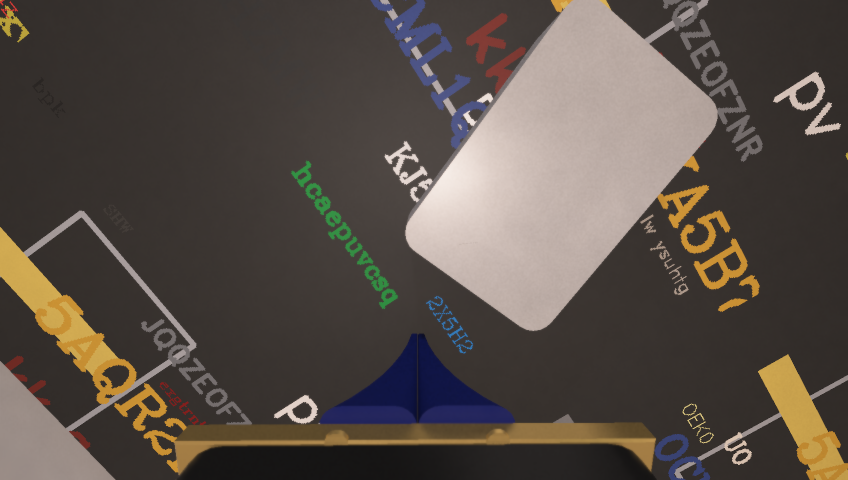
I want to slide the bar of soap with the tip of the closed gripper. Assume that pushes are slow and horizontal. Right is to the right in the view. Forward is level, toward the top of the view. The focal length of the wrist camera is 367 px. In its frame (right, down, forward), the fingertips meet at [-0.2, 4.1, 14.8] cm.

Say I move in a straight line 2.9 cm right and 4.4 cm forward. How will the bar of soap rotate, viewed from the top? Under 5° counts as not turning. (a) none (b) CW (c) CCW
a

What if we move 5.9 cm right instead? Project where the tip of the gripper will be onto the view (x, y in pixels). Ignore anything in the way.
[563, 339]
